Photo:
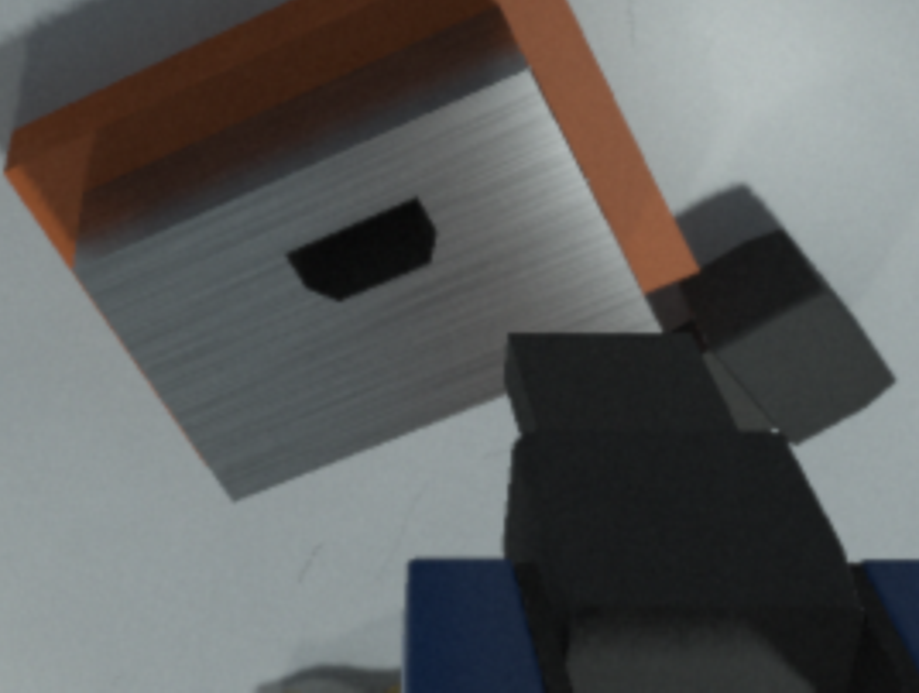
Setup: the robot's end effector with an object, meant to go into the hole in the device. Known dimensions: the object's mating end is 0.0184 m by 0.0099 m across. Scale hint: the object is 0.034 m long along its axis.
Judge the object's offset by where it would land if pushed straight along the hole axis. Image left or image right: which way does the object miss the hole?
Image right
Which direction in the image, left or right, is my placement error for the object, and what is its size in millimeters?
Right, 21.1 mm
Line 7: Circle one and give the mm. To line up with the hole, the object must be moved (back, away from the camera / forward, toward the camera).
Back, away from the camera, 4.7 mm
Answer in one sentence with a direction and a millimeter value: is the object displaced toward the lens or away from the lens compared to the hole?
It is displaced 4.7 mm toward the lens.
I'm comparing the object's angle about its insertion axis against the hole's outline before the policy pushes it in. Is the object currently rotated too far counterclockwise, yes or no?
No.
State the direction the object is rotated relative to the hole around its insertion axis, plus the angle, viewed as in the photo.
clockwise, 28°
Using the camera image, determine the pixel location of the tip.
(593, 370)
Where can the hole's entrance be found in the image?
(367, 254)
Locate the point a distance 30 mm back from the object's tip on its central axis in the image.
(692, 629)
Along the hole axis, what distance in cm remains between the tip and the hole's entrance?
3.24 cm
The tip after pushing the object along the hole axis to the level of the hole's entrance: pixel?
(523, 185)
